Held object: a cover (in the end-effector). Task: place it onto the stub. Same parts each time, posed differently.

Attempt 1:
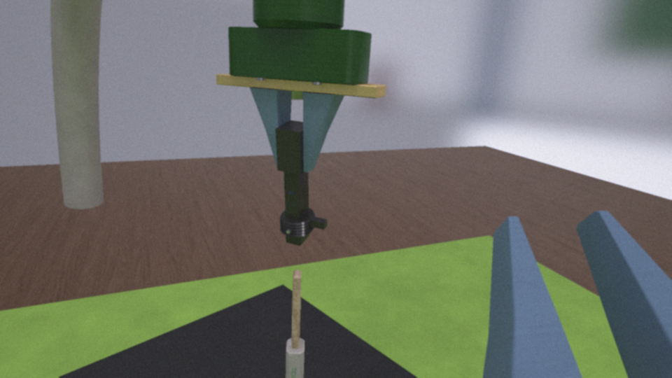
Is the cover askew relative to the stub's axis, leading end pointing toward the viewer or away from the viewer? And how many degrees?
away, 8°
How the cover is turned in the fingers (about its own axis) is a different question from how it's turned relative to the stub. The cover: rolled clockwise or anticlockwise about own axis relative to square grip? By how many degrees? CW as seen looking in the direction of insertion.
anticlockwise, 1°
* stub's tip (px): [297, 272]
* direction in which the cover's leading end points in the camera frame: [-0.02, 0.90, 0.44]

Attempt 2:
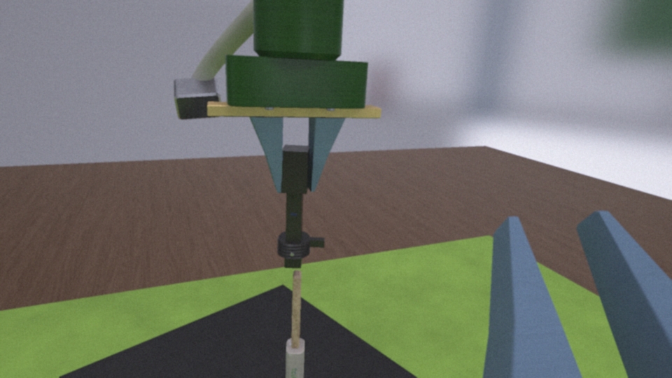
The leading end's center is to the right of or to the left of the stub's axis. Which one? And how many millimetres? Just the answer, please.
left, 2.5 mm
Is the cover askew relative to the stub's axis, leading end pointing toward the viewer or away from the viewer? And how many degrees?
0°
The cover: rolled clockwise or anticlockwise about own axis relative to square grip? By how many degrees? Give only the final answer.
clockwise, 16°
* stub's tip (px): [297, 272]
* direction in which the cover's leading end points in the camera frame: [-0.05, 0.95, 0.31]

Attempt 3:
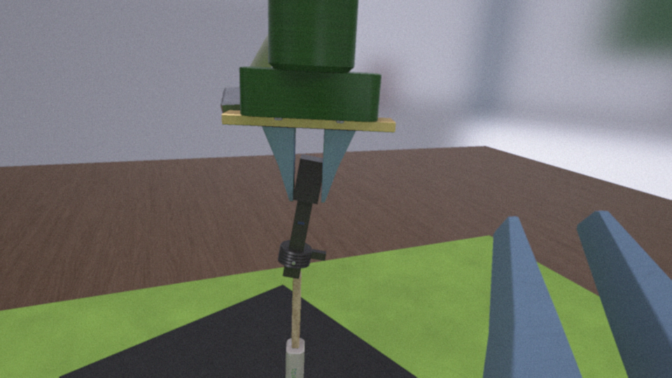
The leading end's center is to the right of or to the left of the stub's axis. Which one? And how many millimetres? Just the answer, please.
left, 3.7 mm
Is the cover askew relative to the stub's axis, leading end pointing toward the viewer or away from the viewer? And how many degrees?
toward, 4°
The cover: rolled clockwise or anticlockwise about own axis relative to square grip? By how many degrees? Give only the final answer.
0°
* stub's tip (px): [297, 272]
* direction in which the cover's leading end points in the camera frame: [-0.20, 0.96, 0.22]

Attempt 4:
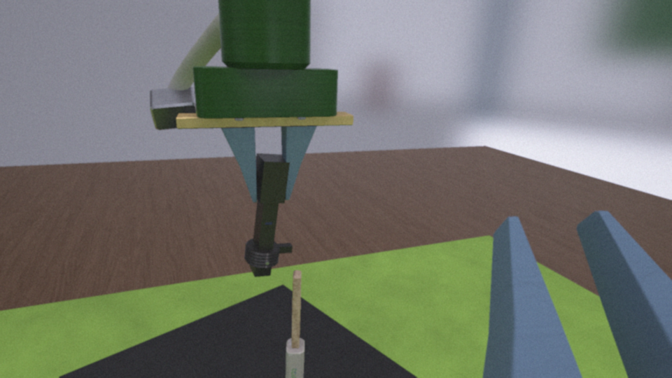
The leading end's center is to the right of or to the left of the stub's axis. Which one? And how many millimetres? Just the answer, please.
left, 24.1 mm
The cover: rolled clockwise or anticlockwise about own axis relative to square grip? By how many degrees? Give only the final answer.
anticlockwise, 7°
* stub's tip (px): [297, 272]
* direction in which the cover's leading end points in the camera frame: [-0.16, 0.94, 0.30]
